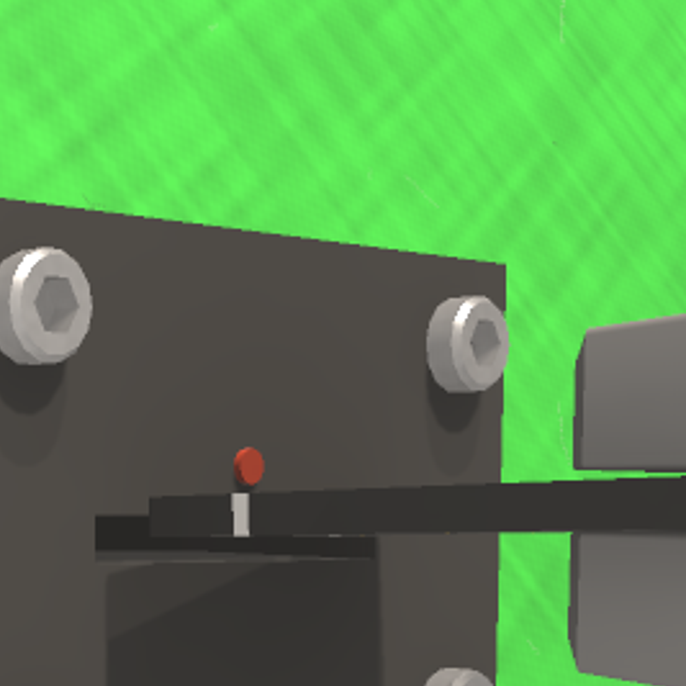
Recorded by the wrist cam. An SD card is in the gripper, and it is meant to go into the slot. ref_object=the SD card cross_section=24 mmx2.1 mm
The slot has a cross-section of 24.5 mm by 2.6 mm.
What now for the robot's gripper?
Swing the SD card's rear end 3° down in the image and 5° closer to the camera, pivoting on its leading end. Move the SD card 1 mm down in the image and 1 mm closer to the camera. Then slide it straight in.
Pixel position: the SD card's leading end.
(272, 517)
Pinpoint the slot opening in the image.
(243, 538)
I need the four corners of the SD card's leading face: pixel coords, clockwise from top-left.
(146, 497), (380, 500), (381, 535), (147, 537)
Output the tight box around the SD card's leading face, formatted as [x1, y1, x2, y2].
[146, 497, 381, 537]
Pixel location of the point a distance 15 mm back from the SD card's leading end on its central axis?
(595, 509)
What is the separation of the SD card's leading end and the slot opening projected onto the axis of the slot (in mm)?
1 mm
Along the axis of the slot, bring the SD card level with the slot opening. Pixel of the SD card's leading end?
(250, 517)
